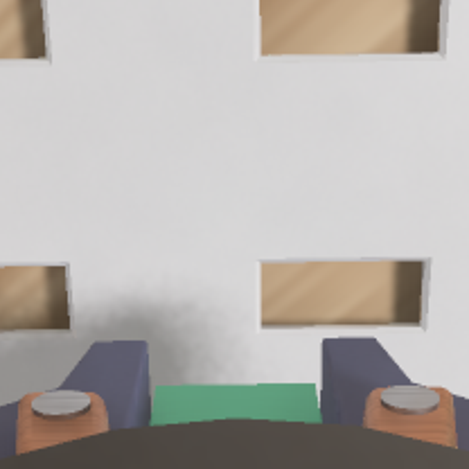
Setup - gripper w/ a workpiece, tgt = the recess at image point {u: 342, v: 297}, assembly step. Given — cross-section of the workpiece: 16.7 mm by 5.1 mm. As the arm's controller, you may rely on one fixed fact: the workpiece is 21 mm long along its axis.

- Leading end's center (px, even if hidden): [235, 403]
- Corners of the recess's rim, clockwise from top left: [260, 264], [425, 261], [421, 328], [261, 331]
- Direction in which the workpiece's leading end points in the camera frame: [-0.01, -0.45, 0.89]
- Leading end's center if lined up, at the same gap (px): [364, 373]
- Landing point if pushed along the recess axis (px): [234, 323]
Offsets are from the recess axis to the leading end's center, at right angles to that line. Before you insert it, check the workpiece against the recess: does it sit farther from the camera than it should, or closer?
Farther
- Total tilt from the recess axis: 0 deg
